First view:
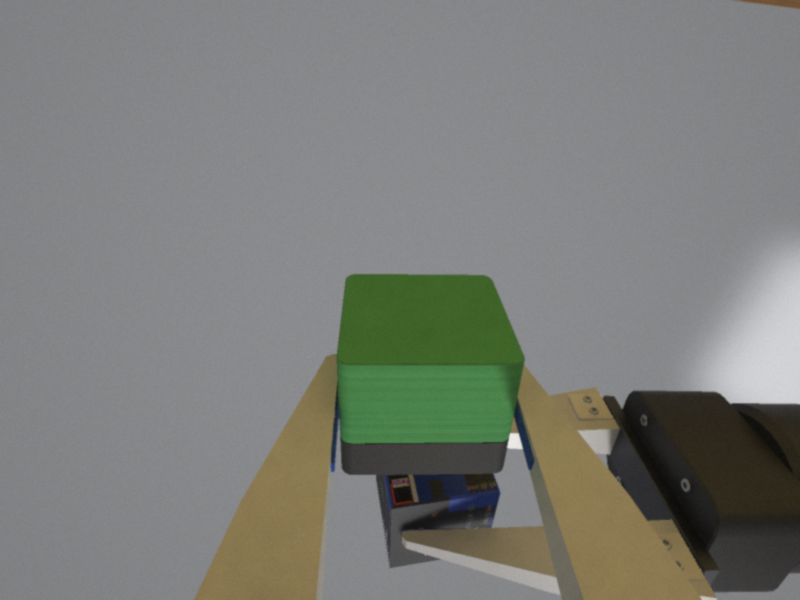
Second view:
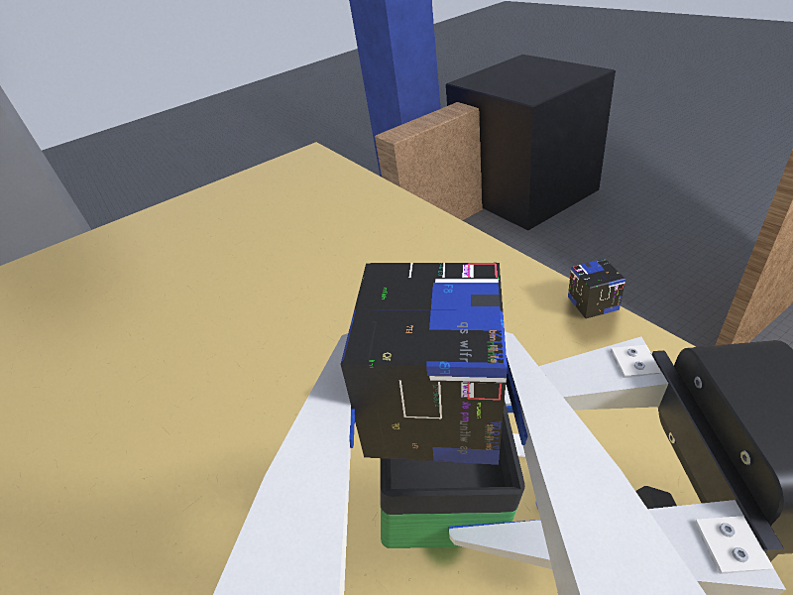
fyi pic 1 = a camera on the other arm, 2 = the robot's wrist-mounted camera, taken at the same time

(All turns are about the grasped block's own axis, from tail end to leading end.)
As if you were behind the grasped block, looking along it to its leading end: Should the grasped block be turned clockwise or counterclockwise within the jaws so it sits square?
Counterclockwise
